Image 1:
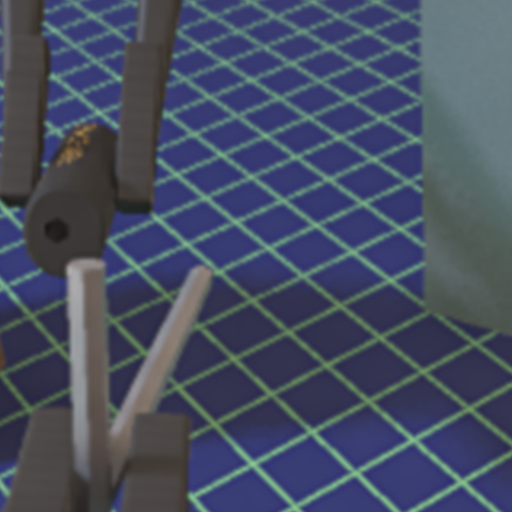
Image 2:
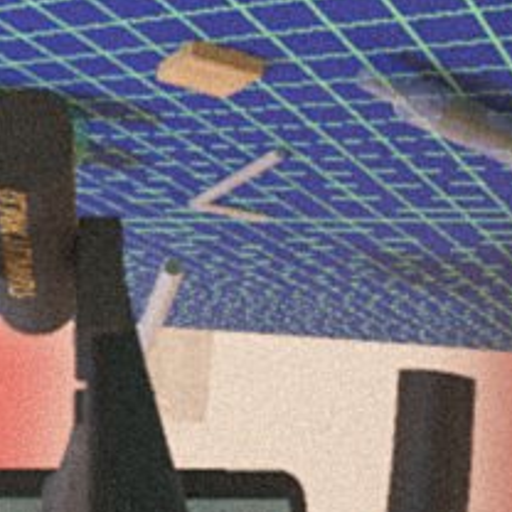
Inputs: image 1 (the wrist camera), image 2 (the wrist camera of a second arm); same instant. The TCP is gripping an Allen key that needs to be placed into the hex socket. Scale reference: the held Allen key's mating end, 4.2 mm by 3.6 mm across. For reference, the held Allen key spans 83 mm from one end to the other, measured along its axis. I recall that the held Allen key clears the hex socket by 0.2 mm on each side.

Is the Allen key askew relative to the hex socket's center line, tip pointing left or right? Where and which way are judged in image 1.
right

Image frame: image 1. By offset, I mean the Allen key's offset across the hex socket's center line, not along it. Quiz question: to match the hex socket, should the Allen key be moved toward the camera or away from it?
Toward it

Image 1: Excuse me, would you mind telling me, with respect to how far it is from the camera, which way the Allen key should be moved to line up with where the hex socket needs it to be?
Nearer the camera

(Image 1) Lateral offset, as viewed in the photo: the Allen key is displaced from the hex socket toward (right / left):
Right

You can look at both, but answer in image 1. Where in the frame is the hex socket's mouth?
(56, 230)

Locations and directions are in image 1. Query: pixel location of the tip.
(201, 276)

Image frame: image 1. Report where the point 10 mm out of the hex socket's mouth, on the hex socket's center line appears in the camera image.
(49, 249)

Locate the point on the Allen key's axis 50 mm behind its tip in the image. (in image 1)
(146, 393)

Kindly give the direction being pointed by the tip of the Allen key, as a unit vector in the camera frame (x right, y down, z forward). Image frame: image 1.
[0.16, -0.30, 0.94]

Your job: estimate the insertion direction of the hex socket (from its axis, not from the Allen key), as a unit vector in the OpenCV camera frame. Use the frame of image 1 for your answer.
[0.03, -0.32, 0.95]

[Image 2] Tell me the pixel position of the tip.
(173, 266)

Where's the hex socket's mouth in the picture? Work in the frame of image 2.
(31, 294)

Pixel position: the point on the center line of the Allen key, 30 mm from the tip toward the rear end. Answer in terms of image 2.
(145, 336)

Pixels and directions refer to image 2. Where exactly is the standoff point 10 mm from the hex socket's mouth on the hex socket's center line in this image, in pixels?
(34, 318)

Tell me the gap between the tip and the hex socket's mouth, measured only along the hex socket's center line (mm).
1.8 mm

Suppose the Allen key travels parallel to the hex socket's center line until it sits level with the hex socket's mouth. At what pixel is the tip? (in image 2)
(174, 262)

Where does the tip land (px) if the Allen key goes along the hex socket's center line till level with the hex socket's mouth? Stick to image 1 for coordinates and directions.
(202, 272)

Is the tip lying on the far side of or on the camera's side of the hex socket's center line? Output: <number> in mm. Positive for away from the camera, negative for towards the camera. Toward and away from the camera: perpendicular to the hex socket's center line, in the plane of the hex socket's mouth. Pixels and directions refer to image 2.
6.6
